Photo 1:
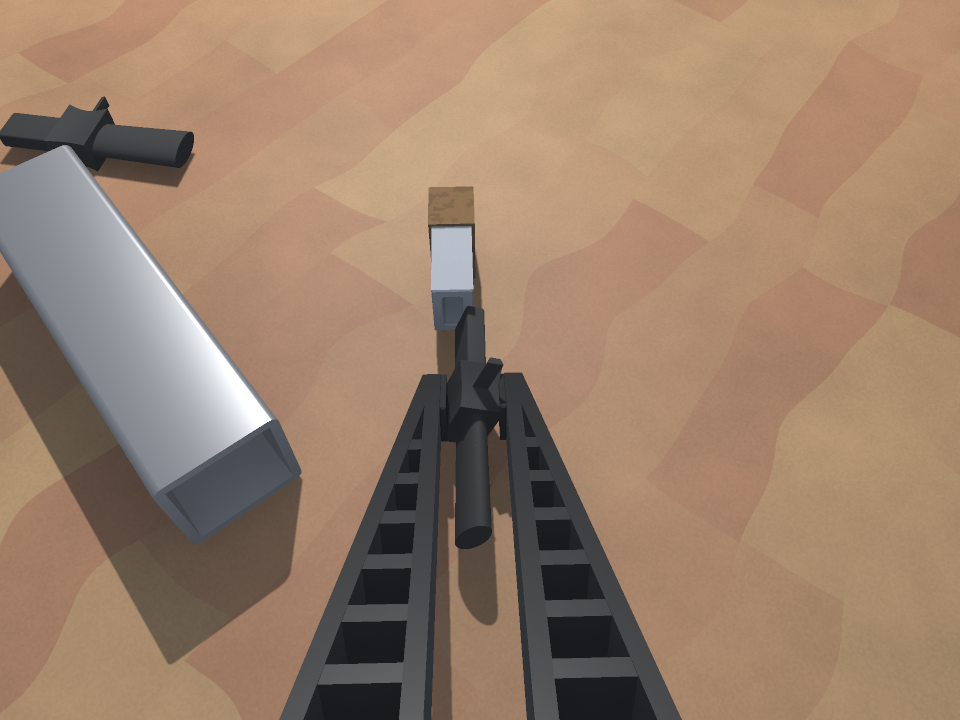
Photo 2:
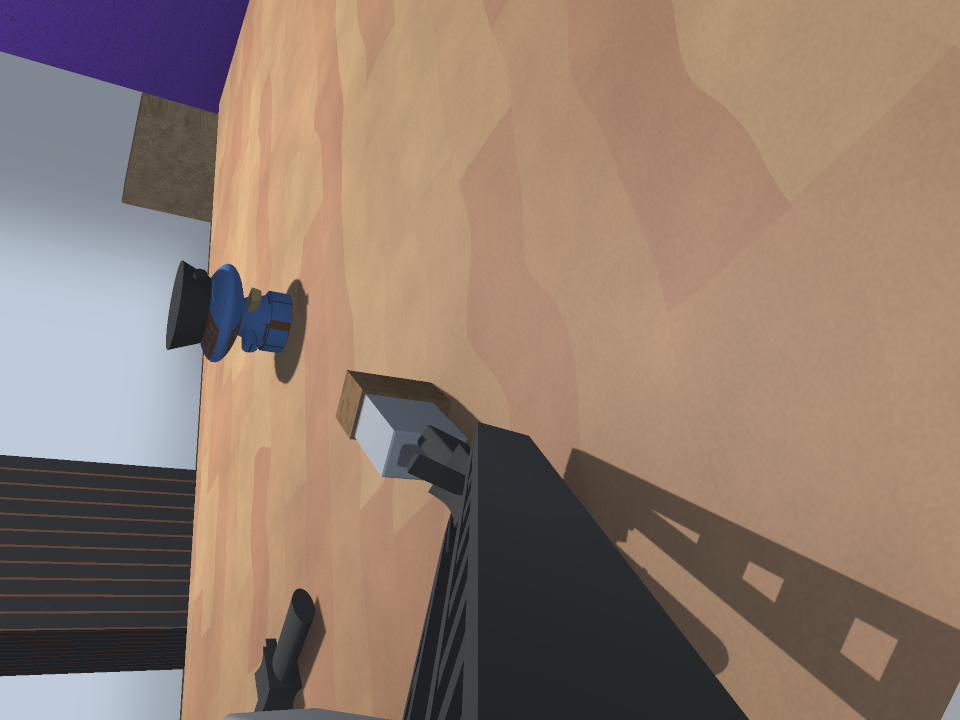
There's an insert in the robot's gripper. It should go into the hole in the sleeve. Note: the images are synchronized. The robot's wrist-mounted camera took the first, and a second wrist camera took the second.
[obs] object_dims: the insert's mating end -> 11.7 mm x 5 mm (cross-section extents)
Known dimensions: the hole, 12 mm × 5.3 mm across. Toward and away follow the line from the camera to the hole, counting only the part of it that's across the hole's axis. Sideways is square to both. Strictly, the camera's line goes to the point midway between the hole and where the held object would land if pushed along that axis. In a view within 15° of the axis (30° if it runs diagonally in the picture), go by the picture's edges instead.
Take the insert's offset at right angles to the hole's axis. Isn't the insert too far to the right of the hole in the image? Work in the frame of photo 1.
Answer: Yes
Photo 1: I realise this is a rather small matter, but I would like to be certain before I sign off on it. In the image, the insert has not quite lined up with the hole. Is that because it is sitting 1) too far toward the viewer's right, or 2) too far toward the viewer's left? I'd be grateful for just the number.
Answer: 1
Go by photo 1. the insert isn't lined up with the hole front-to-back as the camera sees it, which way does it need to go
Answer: forward, toward the camera
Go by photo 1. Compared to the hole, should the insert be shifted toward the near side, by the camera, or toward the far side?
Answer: Toward the near side, 2 mm.
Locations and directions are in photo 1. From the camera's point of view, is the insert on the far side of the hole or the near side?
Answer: The far side
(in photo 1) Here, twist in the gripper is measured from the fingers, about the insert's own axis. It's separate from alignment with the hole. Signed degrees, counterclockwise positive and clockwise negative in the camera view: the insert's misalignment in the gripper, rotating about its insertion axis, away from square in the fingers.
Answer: -18°
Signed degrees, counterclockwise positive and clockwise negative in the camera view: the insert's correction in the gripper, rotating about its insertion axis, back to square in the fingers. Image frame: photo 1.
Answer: 18°
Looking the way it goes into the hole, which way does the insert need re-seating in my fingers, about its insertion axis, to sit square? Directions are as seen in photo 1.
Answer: Counterclockwise
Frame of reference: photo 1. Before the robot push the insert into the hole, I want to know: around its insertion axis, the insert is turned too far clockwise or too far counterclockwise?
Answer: Too far clockwise
